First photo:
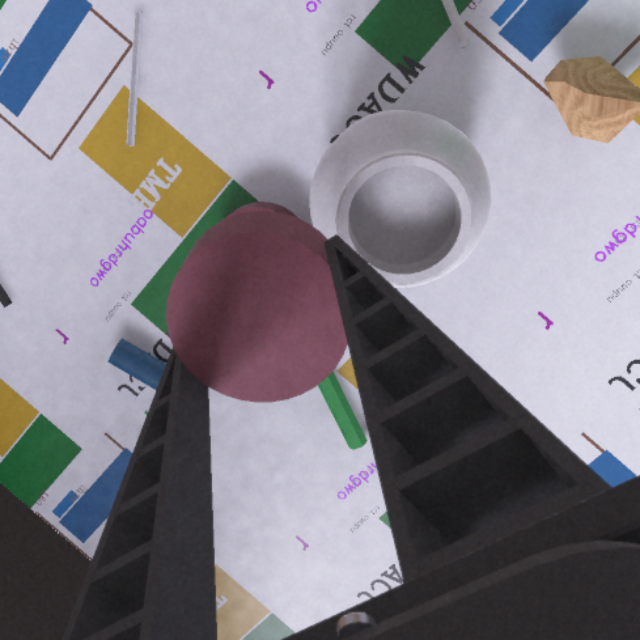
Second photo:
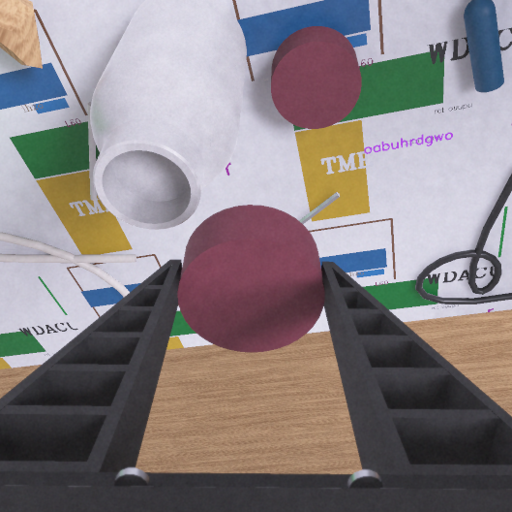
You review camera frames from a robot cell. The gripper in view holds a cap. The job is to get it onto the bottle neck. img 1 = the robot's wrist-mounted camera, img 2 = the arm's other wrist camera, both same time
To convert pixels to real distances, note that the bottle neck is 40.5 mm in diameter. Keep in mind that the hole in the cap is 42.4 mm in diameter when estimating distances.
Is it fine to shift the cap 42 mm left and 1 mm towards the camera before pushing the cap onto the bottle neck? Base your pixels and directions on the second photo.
No. Tilt the cap's rear end 8° away from the camera, pivoting on its leading end. Then make that move, and push it straight on.
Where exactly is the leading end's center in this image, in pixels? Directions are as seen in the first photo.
[263, 292]
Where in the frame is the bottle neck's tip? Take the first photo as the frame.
[403, 220]
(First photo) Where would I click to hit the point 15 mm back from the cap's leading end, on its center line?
[258, 313]
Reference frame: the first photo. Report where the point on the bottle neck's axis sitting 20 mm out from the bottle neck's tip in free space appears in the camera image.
[406, 231]
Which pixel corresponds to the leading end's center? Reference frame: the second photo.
[251, 263]
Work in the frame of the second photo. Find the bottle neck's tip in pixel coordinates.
[146, 189]
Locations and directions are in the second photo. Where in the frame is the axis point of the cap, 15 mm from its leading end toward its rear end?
[251, 290]
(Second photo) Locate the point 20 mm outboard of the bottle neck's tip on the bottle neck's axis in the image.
[136, 222]
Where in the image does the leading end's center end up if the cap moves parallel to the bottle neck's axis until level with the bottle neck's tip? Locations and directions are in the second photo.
[254, 212]
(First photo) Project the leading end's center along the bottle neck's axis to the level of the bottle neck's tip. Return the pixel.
[276, 270]
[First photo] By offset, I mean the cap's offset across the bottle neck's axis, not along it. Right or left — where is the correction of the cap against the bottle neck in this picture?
Right
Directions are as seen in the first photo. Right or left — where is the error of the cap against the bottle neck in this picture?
Left
